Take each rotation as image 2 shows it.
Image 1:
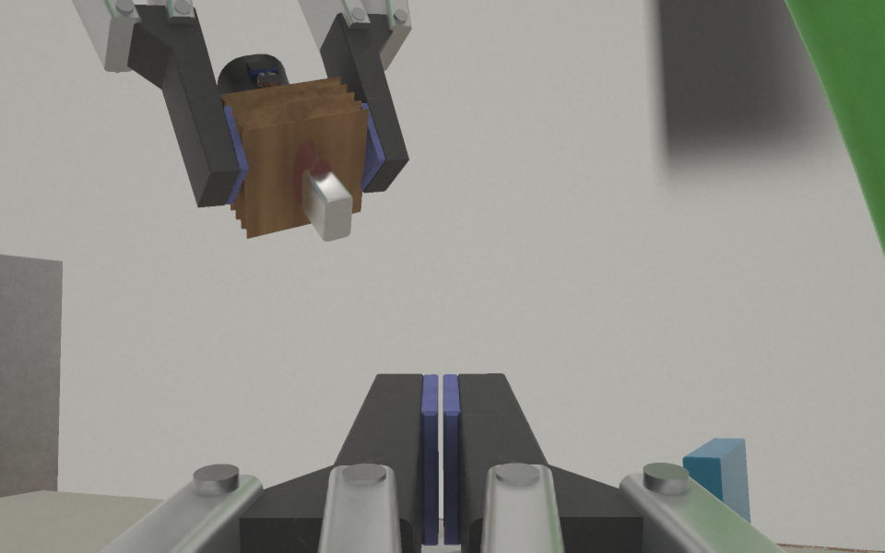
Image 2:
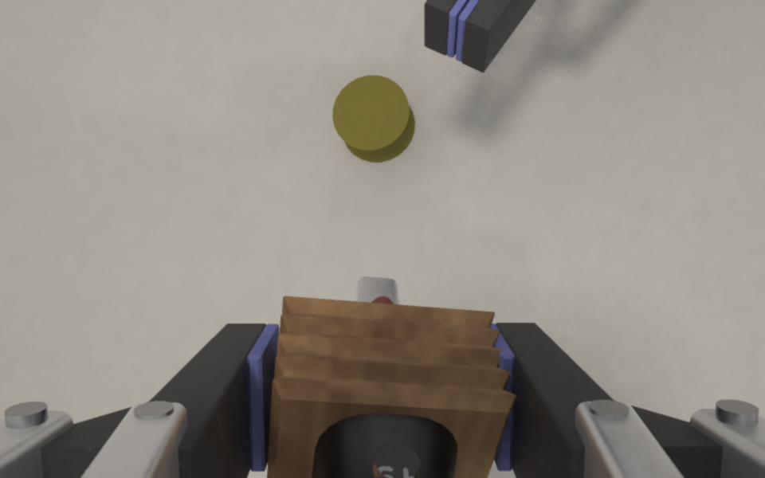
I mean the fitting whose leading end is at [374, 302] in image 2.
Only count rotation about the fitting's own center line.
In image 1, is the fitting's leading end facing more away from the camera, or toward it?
toward

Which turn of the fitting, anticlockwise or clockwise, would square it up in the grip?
anticlockwise
